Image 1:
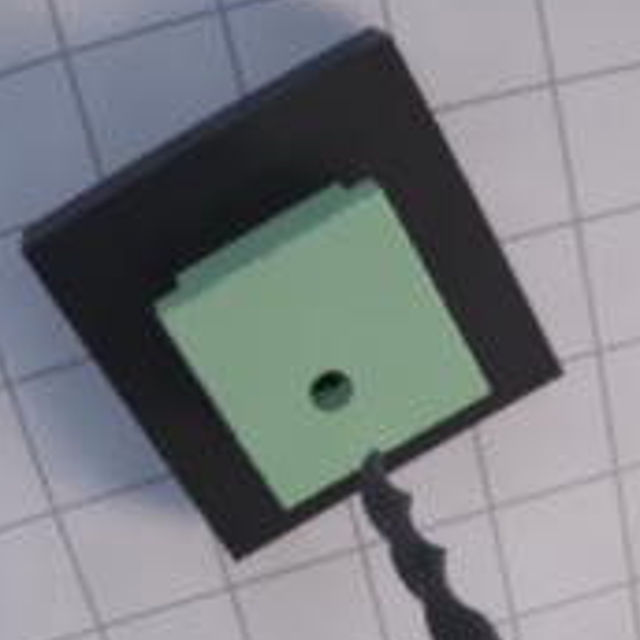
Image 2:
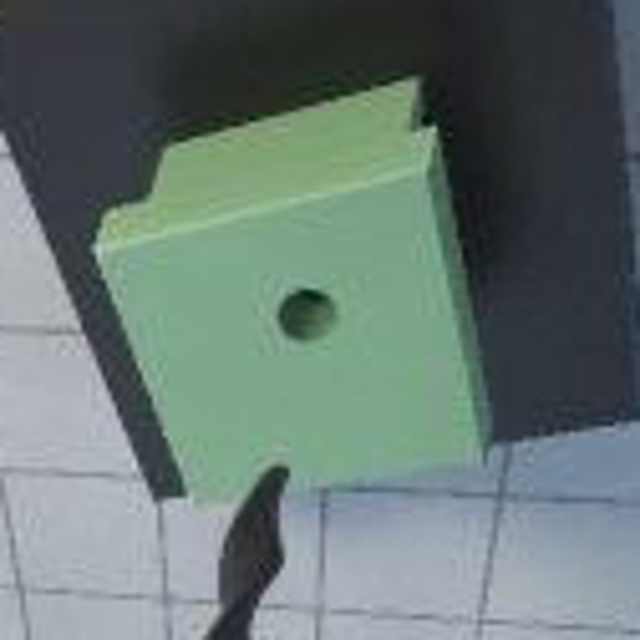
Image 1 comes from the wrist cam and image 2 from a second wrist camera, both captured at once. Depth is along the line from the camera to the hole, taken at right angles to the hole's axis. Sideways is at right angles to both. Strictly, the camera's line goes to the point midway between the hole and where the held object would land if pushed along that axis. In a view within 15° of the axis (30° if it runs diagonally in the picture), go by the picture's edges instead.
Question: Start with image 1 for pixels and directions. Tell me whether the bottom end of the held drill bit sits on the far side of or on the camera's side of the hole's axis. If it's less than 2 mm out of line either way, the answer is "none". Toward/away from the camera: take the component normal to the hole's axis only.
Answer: none
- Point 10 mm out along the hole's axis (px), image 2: (293, 379)
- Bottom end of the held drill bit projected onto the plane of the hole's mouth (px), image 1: (332, 395)
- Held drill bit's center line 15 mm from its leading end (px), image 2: (242, 601)
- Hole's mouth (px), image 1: (331, 391)
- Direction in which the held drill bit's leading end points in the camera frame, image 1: [-0.24, -0.47, 0.85]
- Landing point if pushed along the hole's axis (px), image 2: (308, 311)
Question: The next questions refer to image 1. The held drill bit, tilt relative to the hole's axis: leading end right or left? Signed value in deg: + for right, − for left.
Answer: -1.2
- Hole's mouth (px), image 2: (307, 316)
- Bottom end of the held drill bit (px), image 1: (369, 470)
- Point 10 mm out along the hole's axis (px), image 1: (344, 417)
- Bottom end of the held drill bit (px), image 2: (270, 485)
